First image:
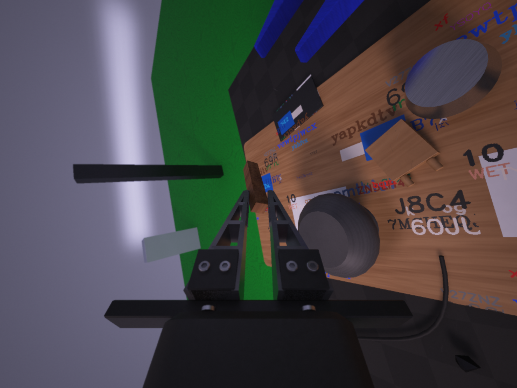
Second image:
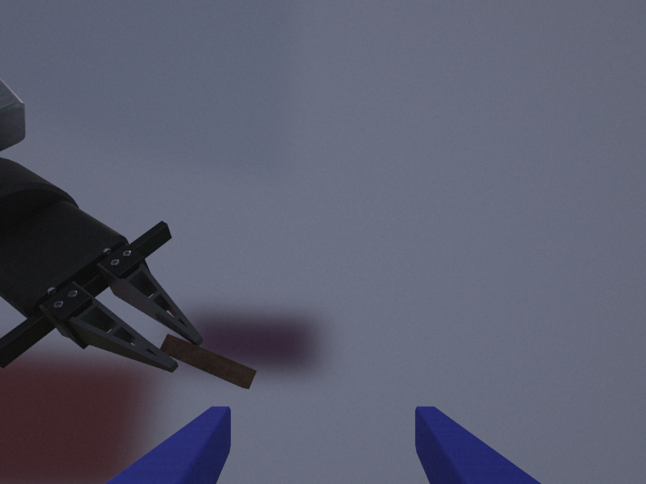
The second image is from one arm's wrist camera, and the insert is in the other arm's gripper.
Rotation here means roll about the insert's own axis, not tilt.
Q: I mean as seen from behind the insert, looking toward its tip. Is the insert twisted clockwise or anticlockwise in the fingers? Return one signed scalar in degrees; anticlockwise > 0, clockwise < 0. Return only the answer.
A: -23.2
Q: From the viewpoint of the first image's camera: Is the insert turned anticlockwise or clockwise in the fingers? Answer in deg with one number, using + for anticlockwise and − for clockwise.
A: -23.2
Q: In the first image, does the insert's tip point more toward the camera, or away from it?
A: Away
